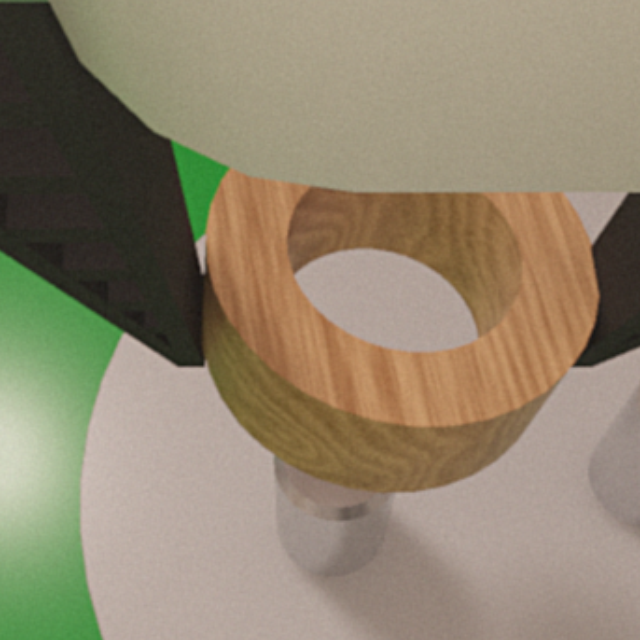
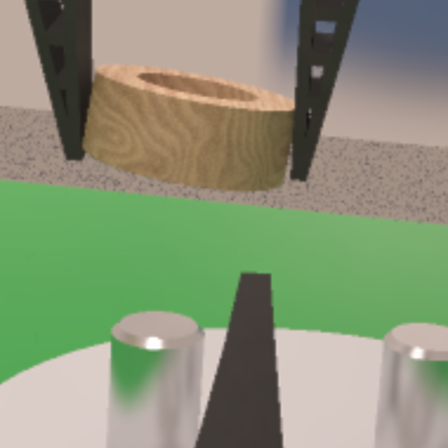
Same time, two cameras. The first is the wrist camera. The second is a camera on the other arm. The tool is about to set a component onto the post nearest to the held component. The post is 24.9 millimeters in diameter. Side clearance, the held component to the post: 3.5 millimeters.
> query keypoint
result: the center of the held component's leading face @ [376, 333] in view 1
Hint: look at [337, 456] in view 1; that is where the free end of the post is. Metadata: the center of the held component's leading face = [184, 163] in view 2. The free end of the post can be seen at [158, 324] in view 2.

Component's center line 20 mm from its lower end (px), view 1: [405, 251]
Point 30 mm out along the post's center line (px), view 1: [344, 382]
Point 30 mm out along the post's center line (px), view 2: [164, 216]
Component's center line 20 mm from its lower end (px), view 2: [197, 88]
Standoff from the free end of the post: 44 mm
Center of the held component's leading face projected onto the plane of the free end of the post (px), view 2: [174, 325]
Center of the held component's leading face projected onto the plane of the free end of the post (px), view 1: [359, 453]
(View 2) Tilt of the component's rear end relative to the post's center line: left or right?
Right
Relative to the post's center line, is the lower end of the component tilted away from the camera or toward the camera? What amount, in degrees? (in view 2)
Toward, 1 deg
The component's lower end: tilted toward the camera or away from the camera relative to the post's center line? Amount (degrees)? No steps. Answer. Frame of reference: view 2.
Toward, 1 deg
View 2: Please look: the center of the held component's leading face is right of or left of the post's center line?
Right
